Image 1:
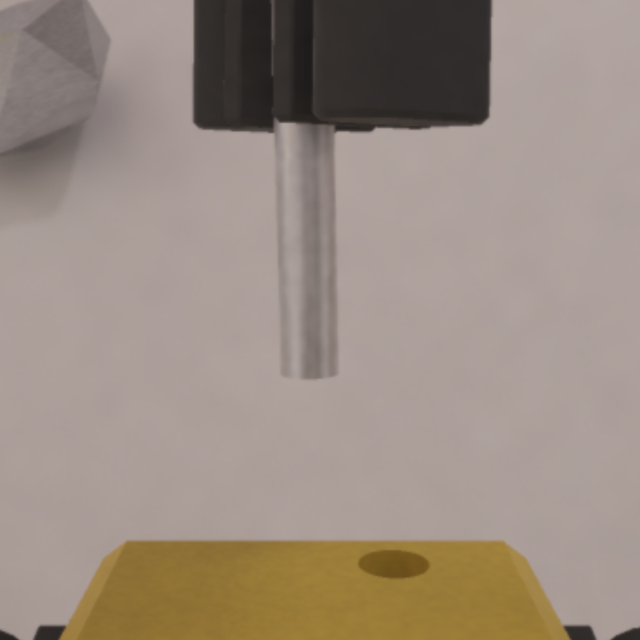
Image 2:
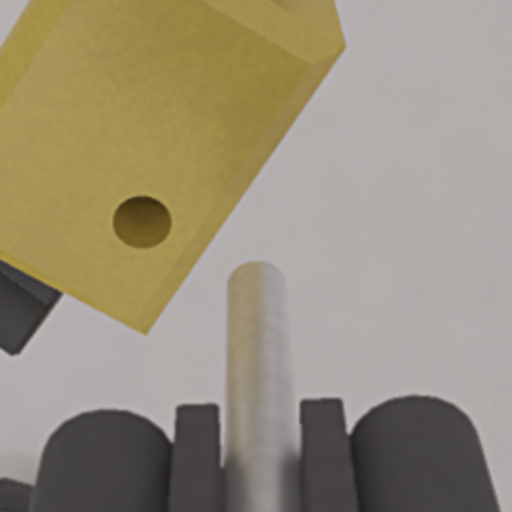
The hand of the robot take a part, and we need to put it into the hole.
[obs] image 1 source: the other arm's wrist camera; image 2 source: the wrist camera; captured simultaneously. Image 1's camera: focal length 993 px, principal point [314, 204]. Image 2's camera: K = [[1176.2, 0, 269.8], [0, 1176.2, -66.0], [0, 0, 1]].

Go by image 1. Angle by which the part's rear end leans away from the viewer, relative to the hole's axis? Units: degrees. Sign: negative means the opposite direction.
-1.0

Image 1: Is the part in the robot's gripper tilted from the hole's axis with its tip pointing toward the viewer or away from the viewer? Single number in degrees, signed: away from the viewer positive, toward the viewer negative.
+1.0

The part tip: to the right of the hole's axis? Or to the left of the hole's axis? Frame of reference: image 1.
Left

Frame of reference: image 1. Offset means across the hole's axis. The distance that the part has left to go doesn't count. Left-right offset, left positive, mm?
5.9 mm

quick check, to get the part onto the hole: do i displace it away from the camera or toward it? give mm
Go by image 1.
toward the camera, 6.9 mm

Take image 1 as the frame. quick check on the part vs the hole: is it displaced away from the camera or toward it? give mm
away from the camera, 6.9 mm
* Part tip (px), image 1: [309, 372]
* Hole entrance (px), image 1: [393, 563]
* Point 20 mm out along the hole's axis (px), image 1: [394, 265]
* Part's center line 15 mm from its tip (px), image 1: [305, 169]
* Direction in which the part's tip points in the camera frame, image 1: [0.02, 1.00, 0.05]
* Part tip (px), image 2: [256, 288]
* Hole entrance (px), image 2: [142, 222]
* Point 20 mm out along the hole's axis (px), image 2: [119, 377]
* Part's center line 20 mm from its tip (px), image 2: [262, 480]
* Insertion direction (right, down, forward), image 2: [-0.03, -0.26, 0.96]
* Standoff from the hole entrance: 11.4 mm
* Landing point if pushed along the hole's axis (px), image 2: [254, 210]
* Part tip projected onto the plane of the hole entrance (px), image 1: [309, 525]
